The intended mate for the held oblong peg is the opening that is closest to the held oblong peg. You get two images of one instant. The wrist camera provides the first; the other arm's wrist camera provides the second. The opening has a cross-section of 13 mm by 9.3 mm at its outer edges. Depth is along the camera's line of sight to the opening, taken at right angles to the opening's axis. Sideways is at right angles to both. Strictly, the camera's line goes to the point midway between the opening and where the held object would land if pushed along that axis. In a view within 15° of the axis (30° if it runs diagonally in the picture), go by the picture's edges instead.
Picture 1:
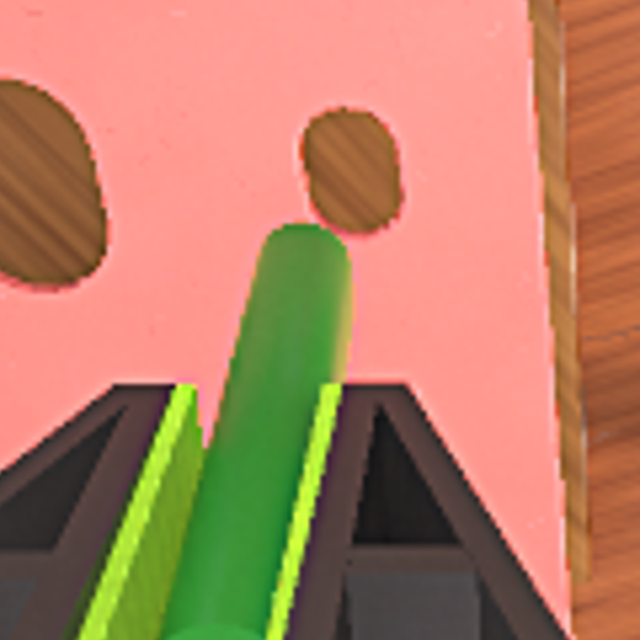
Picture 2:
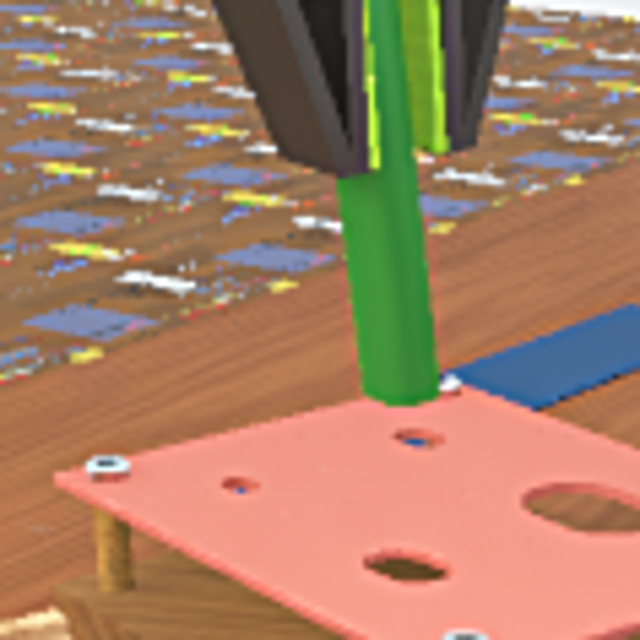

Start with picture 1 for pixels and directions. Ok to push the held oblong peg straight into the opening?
No. Swing the held oblong peg's tail end 6° to the left, pivoting on its leading end. Roll it 3° anticlockwise, as seen from its tail end. Then slide it straight in.
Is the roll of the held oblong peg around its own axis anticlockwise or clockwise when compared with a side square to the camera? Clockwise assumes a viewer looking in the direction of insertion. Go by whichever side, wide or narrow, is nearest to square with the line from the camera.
Anticlockwise
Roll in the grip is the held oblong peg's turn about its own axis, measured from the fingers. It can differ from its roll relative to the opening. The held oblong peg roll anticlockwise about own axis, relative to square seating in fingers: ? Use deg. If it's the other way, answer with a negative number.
0
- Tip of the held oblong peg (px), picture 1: (306, 285)
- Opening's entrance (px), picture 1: (350, 175)
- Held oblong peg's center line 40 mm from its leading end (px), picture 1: (249, 579)
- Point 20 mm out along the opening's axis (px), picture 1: (310, 264)
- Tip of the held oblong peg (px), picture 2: (401, 392)
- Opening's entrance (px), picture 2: (408, 563)
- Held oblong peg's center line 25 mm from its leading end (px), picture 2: (378, 191)
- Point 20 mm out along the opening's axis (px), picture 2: (405, 414)
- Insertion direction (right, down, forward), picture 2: [0.00, 0.88, 0.48]
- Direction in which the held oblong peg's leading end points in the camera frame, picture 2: [0.09, 0.86, 0.51]
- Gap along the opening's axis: 22.6 mm
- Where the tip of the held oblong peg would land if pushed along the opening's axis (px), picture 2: (404, 562)
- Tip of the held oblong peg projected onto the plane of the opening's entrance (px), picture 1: (351, 182)
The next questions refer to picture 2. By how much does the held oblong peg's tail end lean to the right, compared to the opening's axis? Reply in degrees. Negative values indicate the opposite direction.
-5
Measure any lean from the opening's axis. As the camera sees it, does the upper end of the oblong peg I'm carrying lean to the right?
No
